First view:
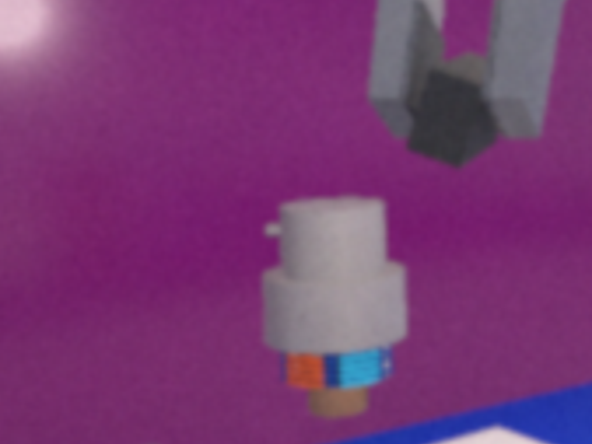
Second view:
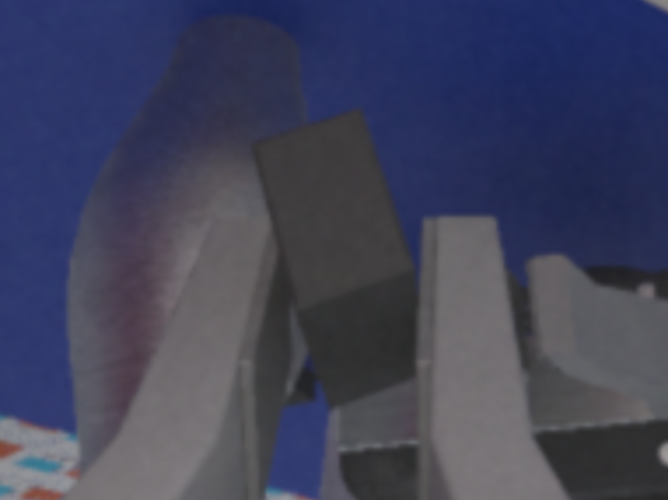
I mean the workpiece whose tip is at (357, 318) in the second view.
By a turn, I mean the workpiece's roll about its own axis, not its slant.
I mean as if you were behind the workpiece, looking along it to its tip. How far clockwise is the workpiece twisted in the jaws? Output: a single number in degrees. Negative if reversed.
-19.7

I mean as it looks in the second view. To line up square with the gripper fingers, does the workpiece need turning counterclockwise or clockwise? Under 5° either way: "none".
clockwise

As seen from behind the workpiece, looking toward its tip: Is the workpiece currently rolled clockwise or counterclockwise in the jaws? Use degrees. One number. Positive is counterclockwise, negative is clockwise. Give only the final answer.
19.7

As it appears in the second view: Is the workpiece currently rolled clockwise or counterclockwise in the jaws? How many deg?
counterclockwise, 19.7°
